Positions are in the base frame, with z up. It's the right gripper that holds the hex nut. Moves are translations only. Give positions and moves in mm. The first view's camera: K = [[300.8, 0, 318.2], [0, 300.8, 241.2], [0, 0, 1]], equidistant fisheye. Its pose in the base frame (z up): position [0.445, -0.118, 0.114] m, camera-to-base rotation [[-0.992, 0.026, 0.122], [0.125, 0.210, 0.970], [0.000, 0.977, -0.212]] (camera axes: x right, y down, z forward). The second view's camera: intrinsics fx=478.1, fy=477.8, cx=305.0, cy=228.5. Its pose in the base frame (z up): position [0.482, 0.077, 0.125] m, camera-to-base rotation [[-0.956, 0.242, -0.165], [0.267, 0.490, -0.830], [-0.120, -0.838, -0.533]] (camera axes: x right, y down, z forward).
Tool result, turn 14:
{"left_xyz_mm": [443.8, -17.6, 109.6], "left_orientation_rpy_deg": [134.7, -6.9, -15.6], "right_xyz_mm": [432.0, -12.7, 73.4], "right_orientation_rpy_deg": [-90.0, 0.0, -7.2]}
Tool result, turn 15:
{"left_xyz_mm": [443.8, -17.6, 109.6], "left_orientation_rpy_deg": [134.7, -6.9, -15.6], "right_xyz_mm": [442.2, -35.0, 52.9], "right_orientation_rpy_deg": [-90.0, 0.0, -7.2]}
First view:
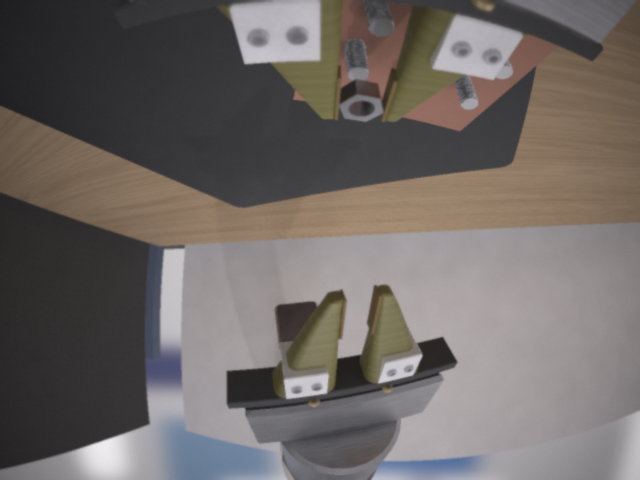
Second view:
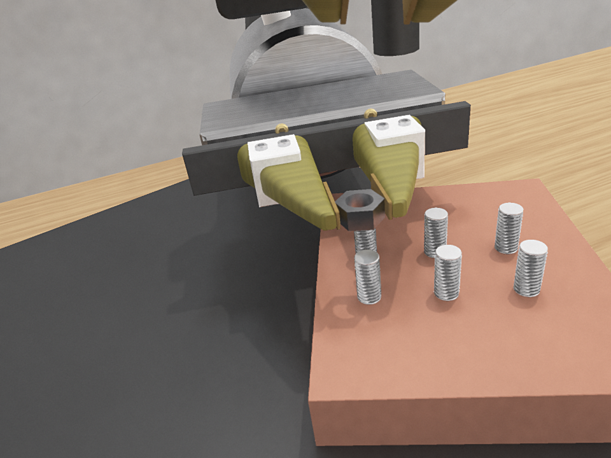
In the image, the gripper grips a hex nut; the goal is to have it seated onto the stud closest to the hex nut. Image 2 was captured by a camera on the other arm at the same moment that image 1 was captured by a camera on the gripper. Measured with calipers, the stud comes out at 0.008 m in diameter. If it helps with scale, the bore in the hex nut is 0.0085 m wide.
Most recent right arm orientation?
[-90.0, 0.0, -7.2]
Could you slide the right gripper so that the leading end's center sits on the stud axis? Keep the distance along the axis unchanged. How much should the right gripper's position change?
[0.0, 3.3, 0.0]
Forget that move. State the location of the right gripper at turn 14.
[432.0, -12.7, 73.4]
